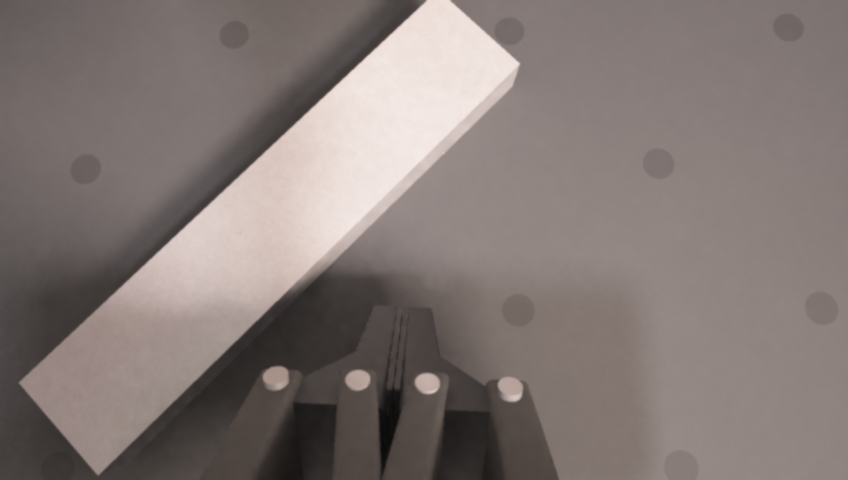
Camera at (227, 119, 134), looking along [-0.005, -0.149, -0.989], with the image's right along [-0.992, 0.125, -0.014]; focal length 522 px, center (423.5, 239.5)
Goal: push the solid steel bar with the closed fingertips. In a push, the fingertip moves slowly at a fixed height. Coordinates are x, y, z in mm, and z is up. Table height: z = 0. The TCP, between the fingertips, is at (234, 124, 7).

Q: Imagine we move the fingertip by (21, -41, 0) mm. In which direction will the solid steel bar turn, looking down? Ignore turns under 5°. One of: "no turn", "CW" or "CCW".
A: CCW

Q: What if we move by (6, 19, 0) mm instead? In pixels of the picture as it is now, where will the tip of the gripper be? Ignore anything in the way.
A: (385, 427)

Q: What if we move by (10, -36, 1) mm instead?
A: (344, 202)
